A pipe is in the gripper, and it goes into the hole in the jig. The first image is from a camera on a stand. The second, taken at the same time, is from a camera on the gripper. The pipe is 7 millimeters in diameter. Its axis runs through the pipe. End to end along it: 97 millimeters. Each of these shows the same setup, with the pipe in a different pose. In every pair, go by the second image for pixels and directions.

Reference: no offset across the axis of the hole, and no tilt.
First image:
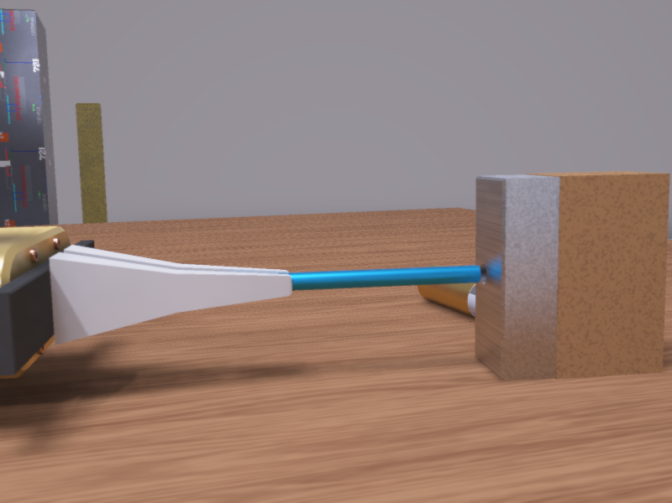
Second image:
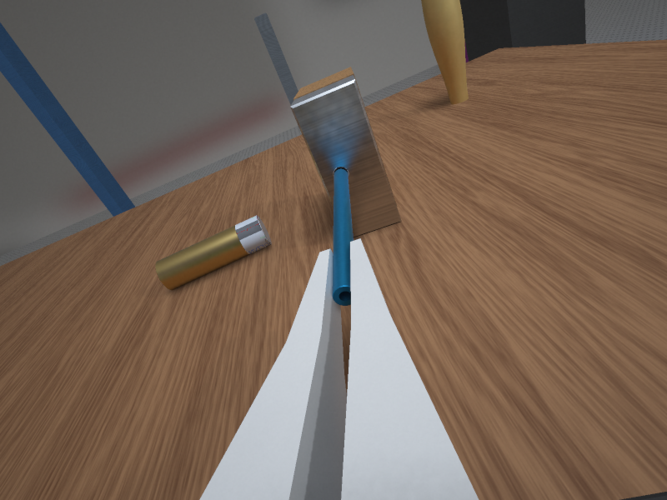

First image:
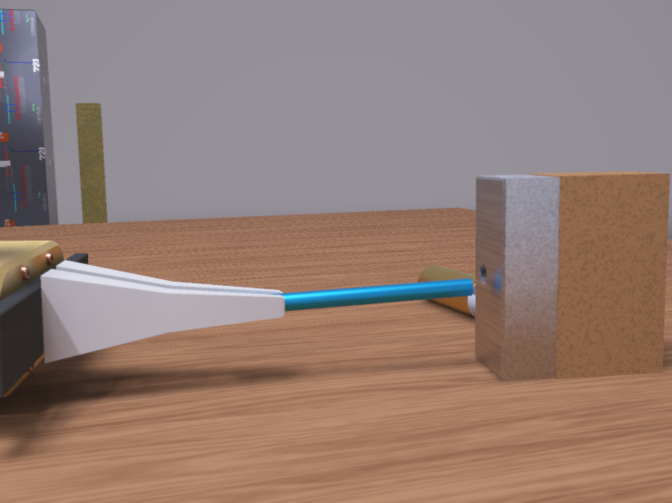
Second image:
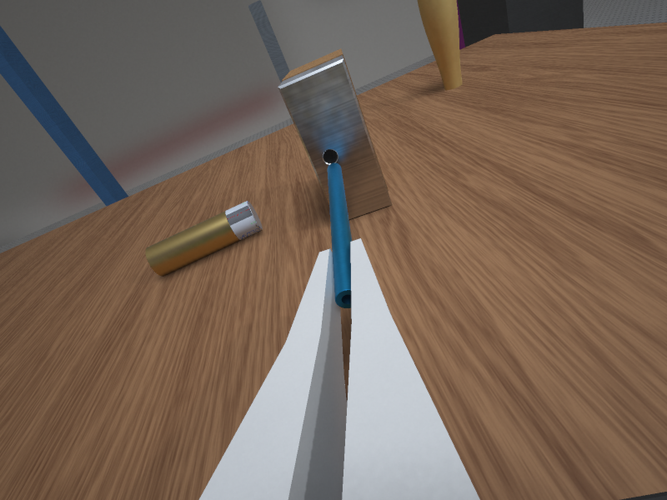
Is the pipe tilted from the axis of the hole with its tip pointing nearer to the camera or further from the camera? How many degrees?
1.3° nearer

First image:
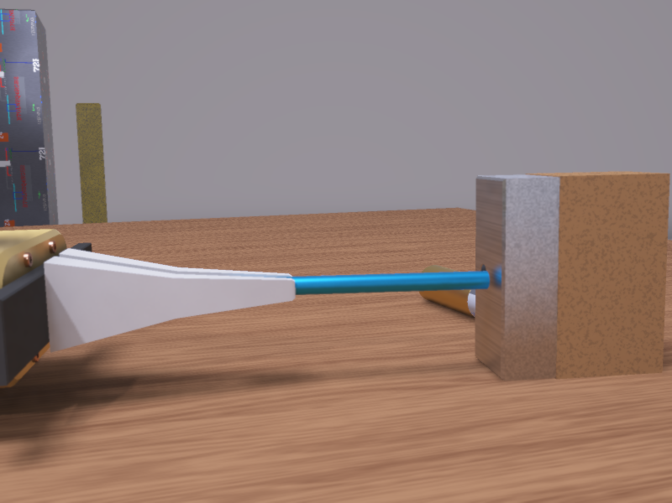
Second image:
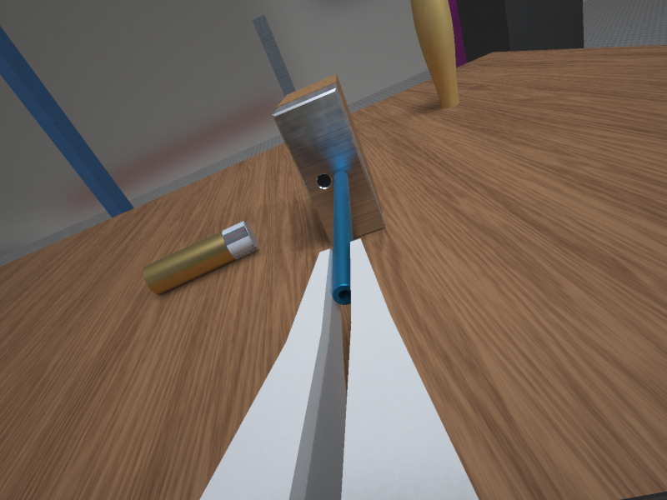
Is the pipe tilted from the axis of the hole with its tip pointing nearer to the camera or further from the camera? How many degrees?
0.8° further

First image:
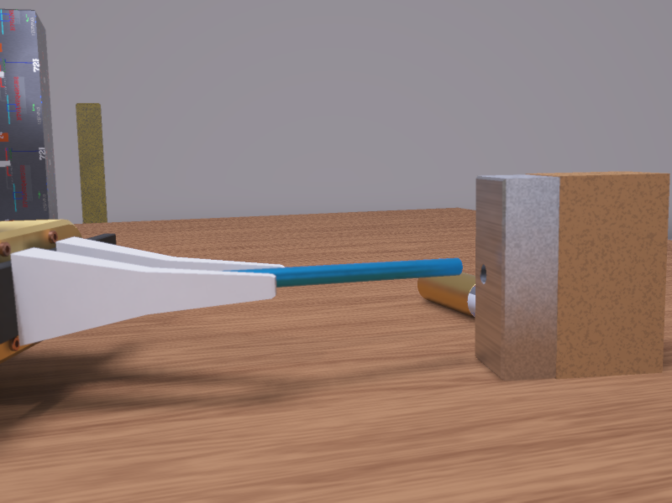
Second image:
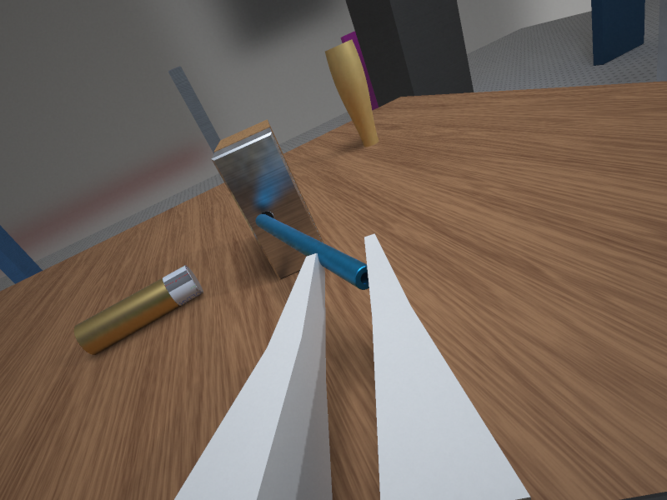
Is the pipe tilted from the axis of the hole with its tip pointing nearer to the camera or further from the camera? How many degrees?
8.8° further

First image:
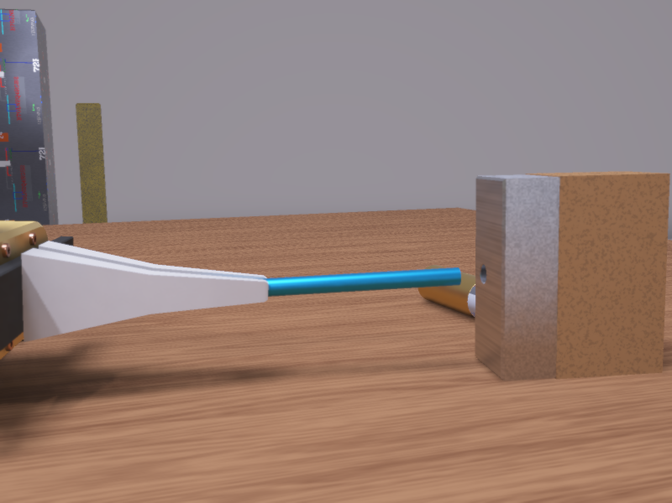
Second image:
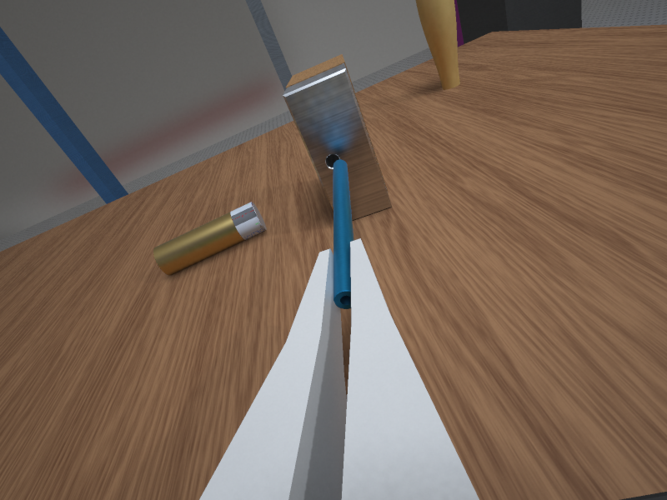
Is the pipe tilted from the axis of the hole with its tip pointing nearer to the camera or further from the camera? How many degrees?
1.3° nearer
